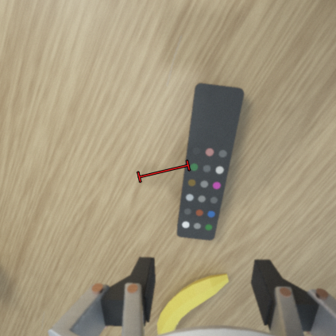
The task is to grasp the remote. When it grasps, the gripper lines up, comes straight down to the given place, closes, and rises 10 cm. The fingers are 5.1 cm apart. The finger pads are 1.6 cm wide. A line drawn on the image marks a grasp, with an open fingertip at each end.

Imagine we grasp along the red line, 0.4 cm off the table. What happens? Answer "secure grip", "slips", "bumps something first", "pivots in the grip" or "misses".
bumps something first
